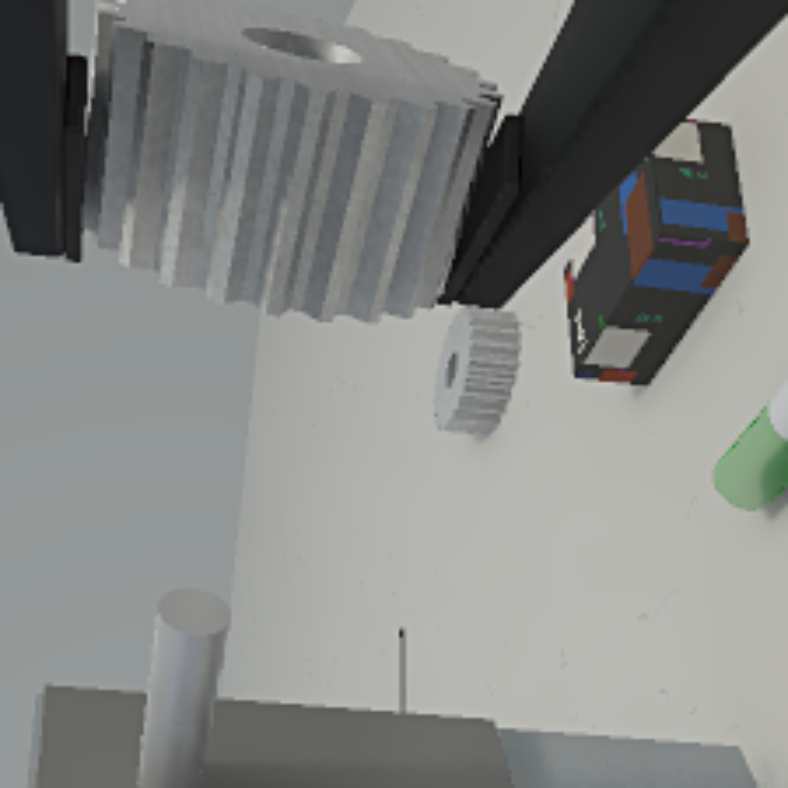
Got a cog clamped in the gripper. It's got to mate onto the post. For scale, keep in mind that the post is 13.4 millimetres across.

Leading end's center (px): (262, 248)
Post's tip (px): (194, 611)
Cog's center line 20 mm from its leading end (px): (301, 47)
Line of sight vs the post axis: 53.0°
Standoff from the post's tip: 65.6 mm
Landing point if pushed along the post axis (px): (197, 659)
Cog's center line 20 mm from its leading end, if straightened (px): (294, 50)
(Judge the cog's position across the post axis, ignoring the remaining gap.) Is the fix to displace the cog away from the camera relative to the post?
Yes
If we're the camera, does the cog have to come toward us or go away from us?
away from us
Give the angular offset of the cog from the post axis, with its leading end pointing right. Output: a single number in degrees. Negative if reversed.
-2.3
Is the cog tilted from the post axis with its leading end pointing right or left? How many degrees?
Left, 2.3°
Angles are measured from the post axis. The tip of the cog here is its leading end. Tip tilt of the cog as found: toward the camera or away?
As found, the tip is tilted 5.6° toward the camera.
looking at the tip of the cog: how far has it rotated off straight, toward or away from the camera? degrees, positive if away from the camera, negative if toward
-5.6°
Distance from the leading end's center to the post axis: 13.3 mm
